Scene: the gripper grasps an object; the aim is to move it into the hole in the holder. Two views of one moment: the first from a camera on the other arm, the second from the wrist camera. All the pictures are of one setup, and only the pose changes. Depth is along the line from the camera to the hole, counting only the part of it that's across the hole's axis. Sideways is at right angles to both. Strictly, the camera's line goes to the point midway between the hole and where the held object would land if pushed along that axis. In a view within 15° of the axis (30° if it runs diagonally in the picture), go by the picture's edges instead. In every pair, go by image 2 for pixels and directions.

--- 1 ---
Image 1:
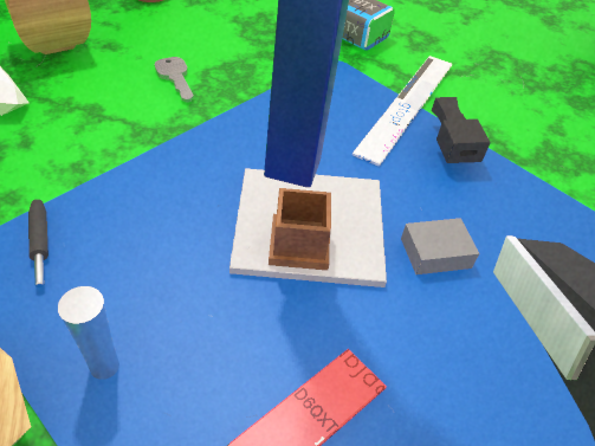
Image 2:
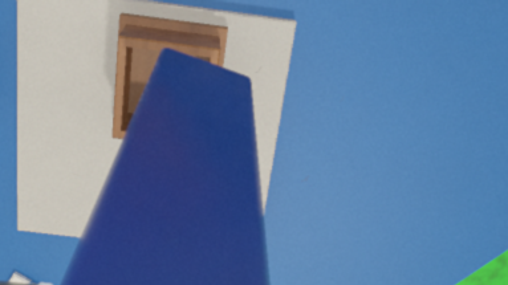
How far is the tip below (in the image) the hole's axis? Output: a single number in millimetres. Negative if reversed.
-3.4
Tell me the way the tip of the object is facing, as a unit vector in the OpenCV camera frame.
[0.03, -0.51, 0.86]

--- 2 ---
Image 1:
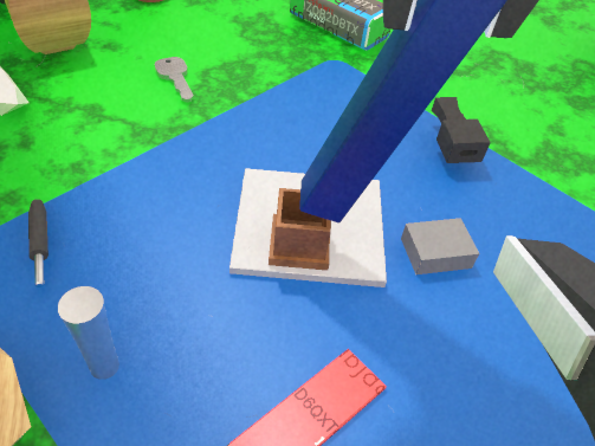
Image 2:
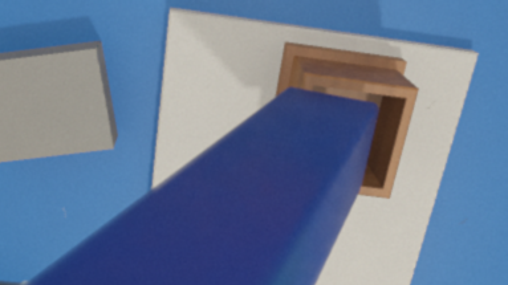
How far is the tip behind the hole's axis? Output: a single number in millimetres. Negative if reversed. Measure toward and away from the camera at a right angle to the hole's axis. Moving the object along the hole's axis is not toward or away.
-4.6
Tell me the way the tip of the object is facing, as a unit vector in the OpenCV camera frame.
[0.30, -0.43, 0.85]

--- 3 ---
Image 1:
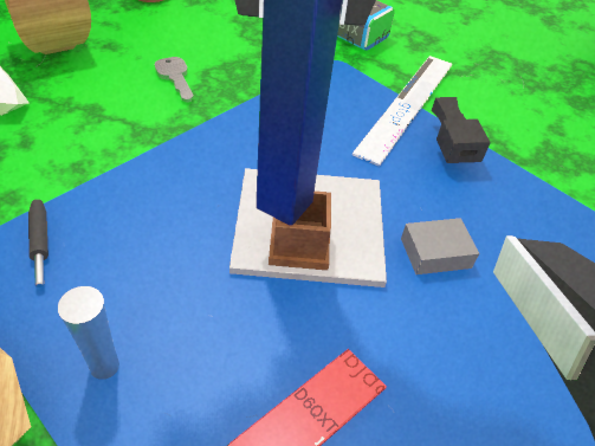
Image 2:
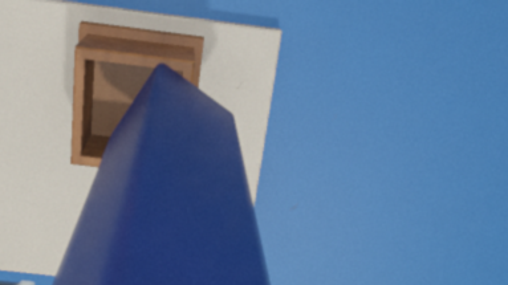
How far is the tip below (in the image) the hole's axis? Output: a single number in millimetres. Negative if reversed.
2.7
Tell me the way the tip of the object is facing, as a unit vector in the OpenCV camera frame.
[-0.02, -0.47, 0.88]

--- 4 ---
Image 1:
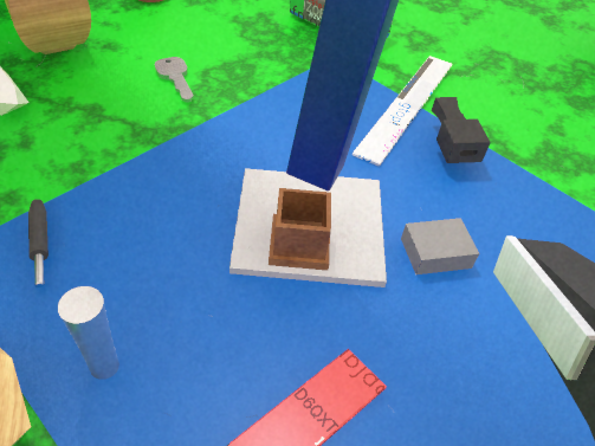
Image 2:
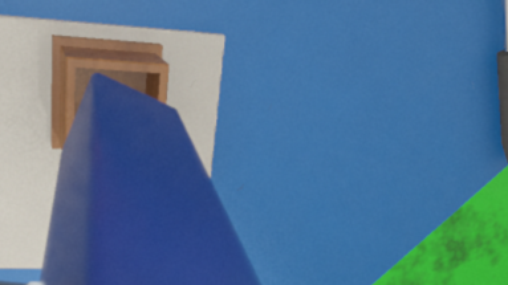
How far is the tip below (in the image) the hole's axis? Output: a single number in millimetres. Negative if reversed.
-0.8
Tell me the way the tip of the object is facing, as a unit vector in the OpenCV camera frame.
[-0.13, -0.46, 0.88]

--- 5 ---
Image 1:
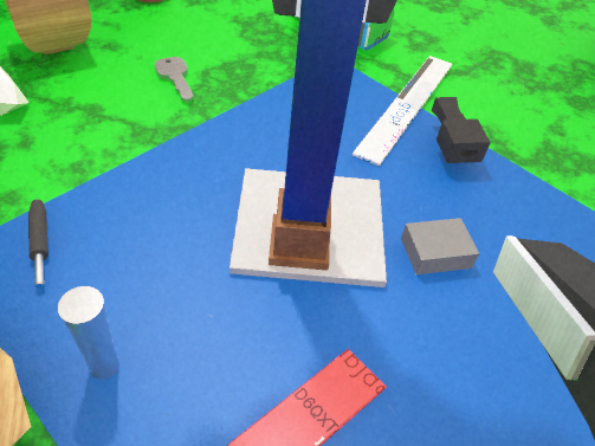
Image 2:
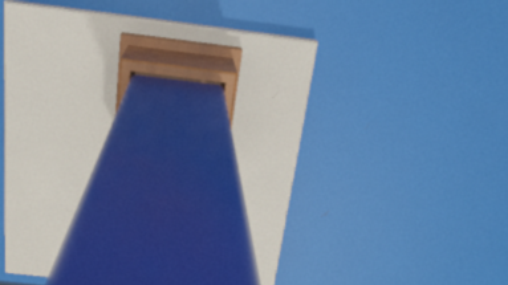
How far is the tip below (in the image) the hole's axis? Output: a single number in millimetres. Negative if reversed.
0.0
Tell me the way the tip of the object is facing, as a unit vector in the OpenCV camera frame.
[-0.02, -0.47, 0.88]

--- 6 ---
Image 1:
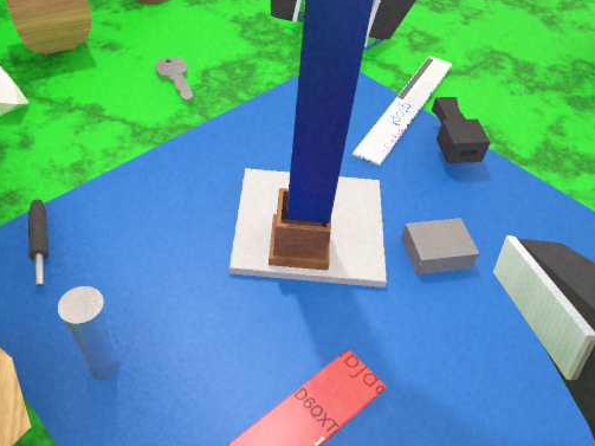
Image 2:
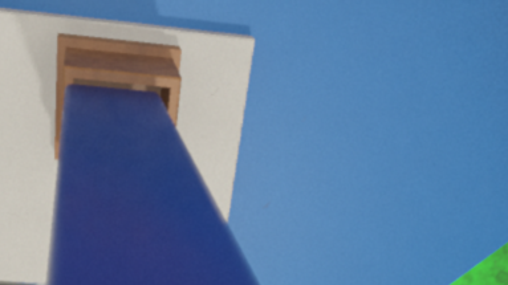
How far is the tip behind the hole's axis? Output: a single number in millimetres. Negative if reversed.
0.2
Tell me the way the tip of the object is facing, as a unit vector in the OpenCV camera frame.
[-0.15, -0.45, 0.88]
